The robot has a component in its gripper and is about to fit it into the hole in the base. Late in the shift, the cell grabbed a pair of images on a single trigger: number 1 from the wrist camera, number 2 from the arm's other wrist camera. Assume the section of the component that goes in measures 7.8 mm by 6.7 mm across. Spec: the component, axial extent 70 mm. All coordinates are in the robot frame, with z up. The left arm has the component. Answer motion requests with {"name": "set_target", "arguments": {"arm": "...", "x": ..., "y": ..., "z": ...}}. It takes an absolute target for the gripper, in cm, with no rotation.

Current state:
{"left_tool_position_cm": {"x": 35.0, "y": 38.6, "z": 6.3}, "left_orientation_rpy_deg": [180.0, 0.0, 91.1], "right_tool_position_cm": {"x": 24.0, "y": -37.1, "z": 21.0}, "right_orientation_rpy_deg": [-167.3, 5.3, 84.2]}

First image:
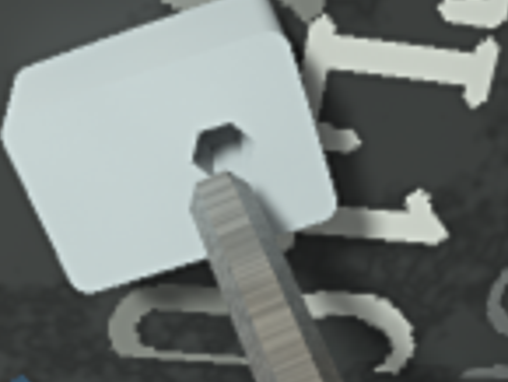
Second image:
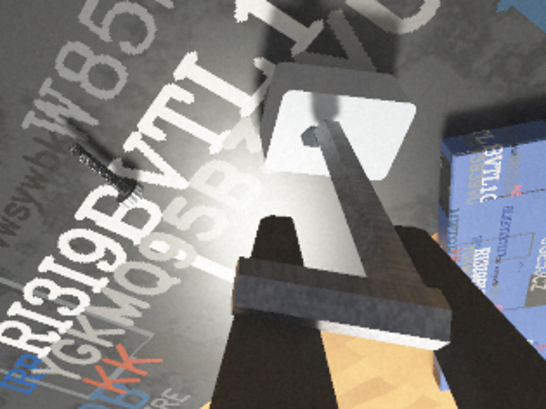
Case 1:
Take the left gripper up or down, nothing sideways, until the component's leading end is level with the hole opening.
{"name": "set_target", "arguments": {"arm": "left", "x": 35.0, "y": 38.6, "z": 6.0}}
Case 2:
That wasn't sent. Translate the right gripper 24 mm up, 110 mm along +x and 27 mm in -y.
{"name": "set_target", "arguments": {"arm": "right", "x": 35.0, "y": -39.8, "z": 23.4}}
